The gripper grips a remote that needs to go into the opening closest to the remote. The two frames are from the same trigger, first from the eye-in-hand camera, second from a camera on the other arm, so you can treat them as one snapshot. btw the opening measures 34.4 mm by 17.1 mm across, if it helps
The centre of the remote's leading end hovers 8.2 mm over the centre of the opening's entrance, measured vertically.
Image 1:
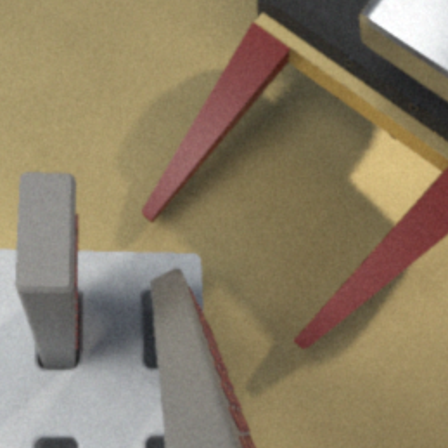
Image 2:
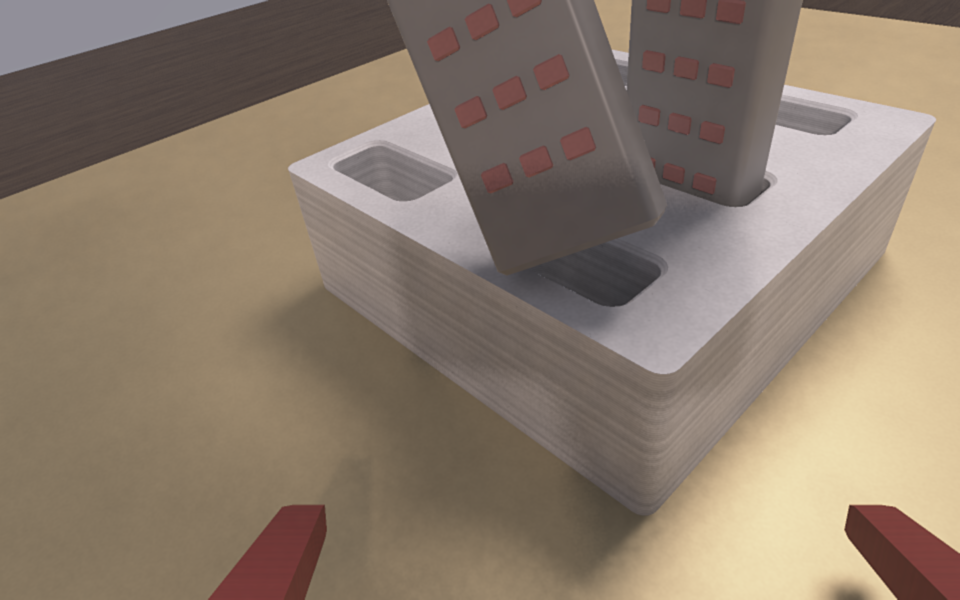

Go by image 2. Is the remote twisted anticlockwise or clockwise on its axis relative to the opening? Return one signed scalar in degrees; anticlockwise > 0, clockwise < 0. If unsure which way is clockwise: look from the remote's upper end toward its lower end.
28

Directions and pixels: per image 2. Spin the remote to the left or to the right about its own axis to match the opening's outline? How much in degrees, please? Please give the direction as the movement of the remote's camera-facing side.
28 degrees left

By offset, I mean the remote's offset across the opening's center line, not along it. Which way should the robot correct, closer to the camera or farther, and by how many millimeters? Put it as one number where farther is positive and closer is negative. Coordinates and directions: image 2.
+9.5 mm

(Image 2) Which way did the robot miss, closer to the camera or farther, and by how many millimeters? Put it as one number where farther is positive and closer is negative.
-9.5 mm

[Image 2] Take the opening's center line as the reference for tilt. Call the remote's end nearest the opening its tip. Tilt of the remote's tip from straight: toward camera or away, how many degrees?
Toward, 27°

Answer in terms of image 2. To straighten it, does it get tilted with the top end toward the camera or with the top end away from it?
Top toward

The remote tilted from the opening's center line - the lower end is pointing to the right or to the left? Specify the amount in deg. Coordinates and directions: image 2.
21 degrees right
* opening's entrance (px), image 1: (163, 328)
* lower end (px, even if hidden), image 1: (180, 305)
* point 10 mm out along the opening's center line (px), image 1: (167, 322)
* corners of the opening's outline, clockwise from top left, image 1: (142, 288), (181, 289), (184, 368), (144, 368)
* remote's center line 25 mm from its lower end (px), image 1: (185, 325)
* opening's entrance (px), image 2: (571, 252)
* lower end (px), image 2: (582, 245)
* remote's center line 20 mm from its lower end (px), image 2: (542, 141)
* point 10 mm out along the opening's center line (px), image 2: (571, 209)
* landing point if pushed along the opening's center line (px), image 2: (582, 281)
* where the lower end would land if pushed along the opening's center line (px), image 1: (176, 310)

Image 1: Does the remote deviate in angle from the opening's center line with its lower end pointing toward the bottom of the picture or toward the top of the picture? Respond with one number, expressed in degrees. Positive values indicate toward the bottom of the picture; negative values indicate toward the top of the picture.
-33
